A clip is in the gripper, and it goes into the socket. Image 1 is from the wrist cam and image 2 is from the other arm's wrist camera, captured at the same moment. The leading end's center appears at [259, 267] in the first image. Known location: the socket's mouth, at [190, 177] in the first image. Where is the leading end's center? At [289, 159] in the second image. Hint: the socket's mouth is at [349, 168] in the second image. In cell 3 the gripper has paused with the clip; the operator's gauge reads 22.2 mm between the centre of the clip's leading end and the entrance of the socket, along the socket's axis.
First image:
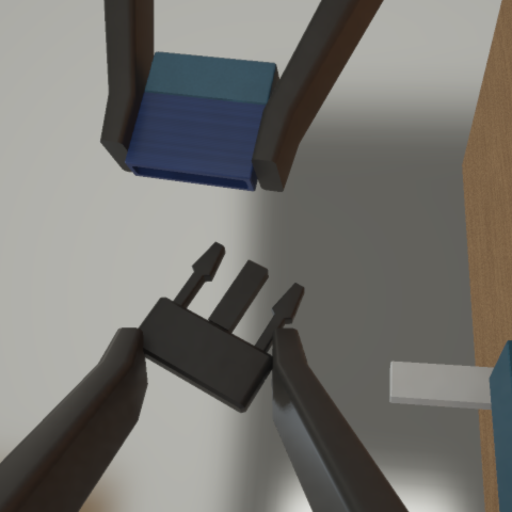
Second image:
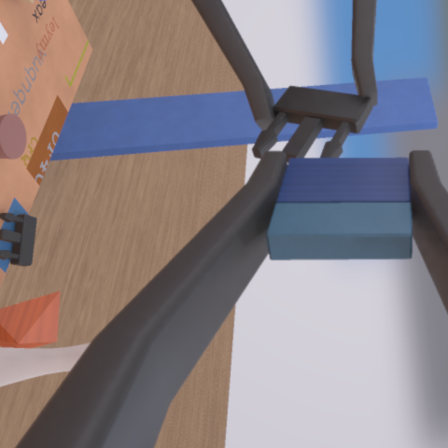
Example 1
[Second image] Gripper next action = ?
Tilt the clip's rear end 15° left and 16° to the far side, pivoting on its leading end. Twist it 2° counterclockwise, as seen from its rear end. Move the clip 22 mm right and 16 mm to the near side. Then slide it straight in.
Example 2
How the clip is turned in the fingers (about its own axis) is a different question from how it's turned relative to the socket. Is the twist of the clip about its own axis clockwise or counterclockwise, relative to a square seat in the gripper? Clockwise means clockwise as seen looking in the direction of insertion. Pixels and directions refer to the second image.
counterclockwise
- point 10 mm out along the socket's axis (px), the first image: [182, 207]
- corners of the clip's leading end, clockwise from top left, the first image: [214, 241], [304, 287], [304, 294], [216, 248]
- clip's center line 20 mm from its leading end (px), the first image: [224, 318]
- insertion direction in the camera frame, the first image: [0.20, -0.95, 0.22]
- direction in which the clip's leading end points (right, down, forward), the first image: [0.51, -0.79, 0.35]
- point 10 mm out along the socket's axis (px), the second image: [351, 153]
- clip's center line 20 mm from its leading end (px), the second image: [310, 127]
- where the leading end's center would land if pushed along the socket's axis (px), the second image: [279, 193]
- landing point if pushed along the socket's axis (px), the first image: [273, 201]
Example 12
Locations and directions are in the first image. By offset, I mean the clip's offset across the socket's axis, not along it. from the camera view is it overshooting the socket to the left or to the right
to the right
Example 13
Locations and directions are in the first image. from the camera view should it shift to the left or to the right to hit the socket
to the left
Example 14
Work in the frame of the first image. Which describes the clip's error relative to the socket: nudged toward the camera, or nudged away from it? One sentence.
It's nudged away from the camera.
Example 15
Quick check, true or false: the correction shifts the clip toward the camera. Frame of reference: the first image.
True
